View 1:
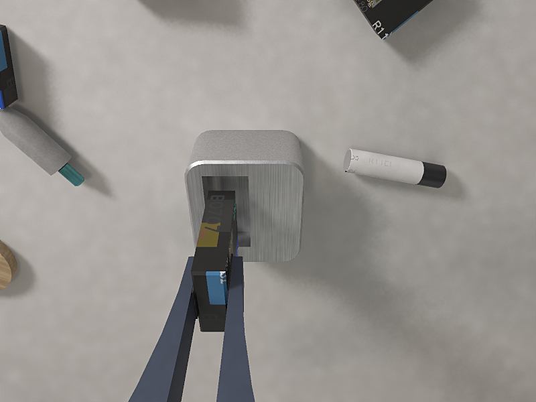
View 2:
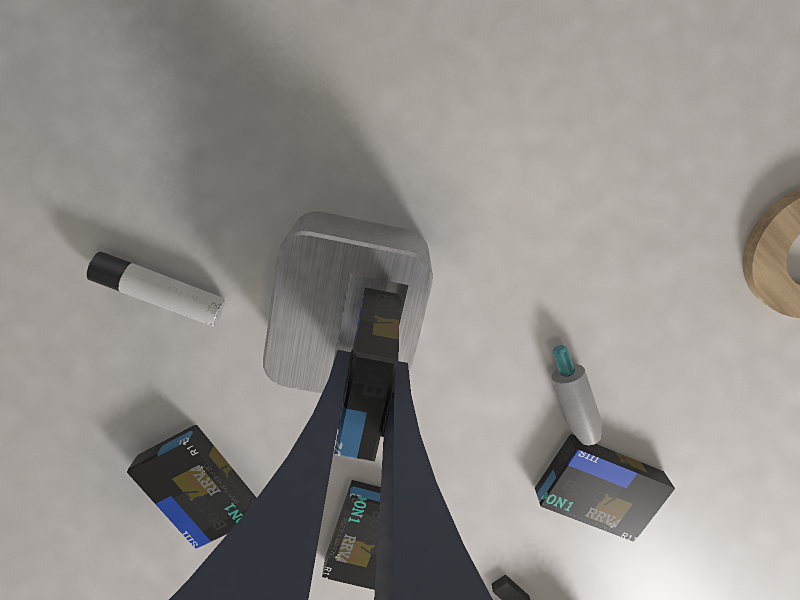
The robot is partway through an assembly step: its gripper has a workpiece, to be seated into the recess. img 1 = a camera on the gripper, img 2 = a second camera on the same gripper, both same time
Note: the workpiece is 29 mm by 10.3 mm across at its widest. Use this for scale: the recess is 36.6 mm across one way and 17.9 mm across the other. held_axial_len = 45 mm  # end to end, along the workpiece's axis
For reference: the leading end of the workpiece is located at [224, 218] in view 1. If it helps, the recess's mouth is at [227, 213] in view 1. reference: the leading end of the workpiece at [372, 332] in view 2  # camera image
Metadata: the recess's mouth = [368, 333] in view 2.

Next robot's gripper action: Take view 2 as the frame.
It's lined up and straight, so push it straight in.
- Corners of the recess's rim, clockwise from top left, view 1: [201, 176], [248, 176], [250, 246], [209, 246]
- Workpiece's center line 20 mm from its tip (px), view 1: [219, 252]
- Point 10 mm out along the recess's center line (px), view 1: [225, 229]
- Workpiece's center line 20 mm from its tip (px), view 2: [369, 362]
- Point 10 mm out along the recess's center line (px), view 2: [366, 347]
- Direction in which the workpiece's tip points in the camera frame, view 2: [0.00, -0.36, 0.93]
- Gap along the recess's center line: 1 mm
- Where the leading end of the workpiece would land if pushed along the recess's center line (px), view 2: [373, 330]
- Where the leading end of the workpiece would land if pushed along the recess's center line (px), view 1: [224, 216]
